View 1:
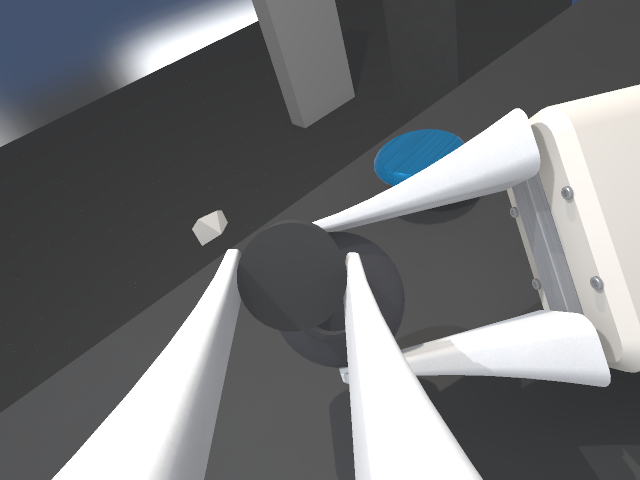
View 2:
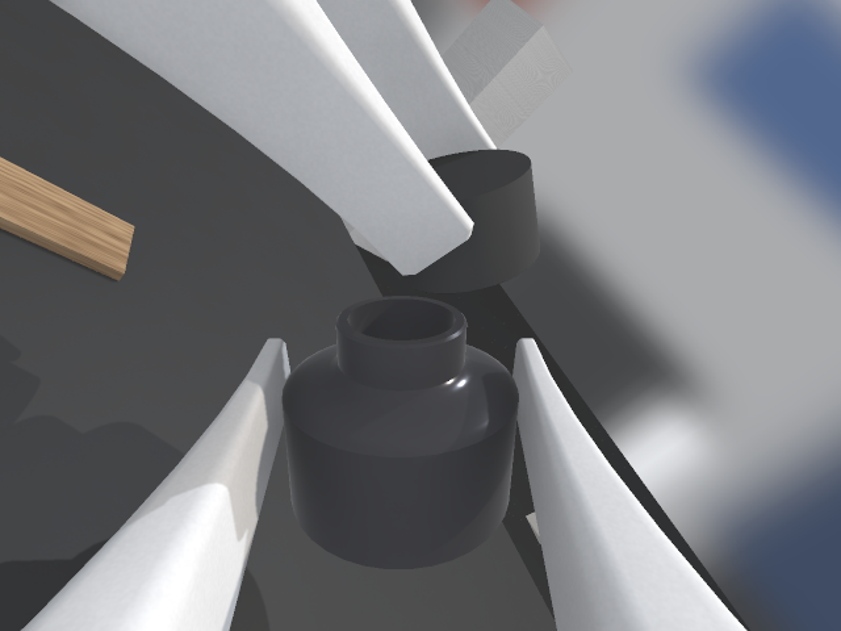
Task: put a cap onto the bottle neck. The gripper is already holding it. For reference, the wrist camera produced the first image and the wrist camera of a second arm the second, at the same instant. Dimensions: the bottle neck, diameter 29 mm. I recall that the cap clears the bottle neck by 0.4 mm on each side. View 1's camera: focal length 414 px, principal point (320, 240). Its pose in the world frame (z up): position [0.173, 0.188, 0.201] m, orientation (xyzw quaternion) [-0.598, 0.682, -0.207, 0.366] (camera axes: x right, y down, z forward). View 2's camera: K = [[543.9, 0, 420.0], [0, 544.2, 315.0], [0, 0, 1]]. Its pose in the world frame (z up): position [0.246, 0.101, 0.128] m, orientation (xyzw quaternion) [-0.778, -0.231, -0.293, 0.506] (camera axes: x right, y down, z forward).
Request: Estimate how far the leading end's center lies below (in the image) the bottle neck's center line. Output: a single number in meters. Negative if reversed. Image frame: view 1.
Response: -0.0123
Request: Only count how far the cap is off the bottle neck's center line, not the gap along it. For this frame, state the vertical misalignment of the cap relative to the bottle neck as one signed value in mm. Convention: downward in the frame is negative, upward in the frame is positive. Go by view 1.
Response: +12.3 mm
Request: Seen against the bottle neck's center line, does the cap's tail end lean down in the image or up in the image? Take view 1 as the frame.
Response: Down
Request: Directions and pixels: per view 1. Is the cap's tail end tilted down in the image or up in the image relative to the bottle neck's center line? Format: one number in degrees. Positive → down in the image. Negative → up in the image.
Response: 10
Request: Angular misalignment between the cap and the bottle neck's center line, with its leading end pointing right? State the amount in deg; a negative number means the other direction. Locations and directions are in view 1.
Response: -11
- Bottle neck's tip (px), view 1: (329, 301)
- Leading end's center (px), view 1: (294, 267)
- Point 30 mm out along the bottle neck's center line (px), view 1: (313, 308)
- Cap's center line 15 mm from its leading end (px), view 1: (292, 275)
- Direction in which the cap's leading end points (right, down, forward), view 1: [-0.02, -0.10, 0.99]
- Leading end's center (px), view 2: (467, 257)
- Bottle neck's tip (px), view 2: (401, 317)
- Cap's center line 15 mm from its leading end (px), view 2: (455, 194)
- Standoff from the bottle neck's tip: 0.0121 m
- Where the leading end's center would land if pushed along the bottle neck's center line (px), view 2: (464, 307)
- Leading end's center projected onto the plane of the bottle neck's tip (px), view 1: (302, 267)
